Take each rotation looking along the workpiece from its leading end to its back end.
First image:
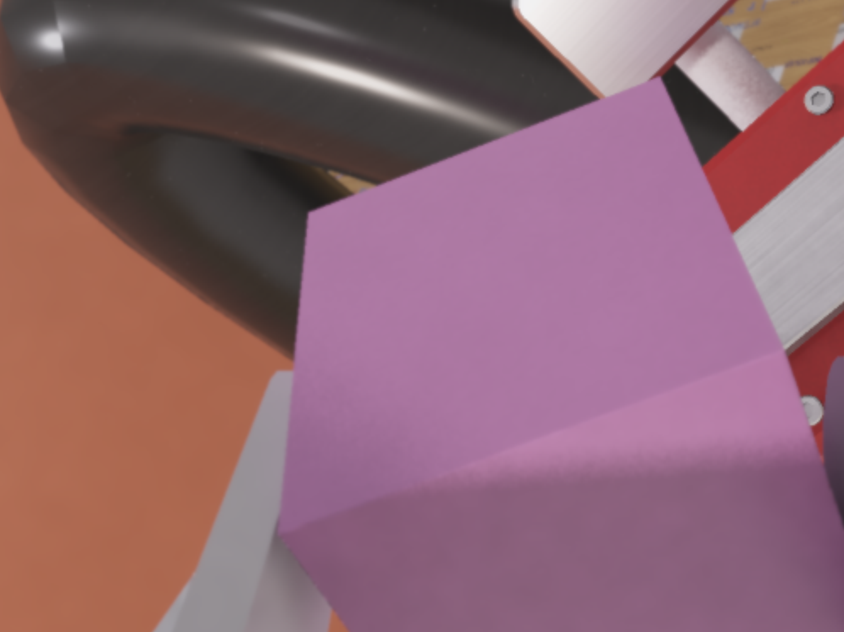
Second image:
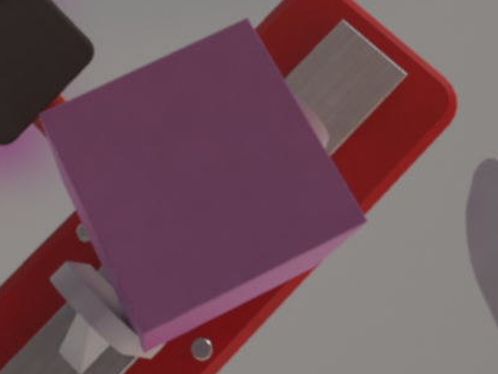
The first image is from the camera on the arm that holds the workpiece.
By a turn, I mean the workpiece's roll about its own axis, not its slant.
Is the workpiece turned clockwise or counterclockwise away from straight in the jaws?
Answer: Clockwise

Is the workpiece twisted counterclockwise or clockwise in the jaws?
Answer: Clockwise
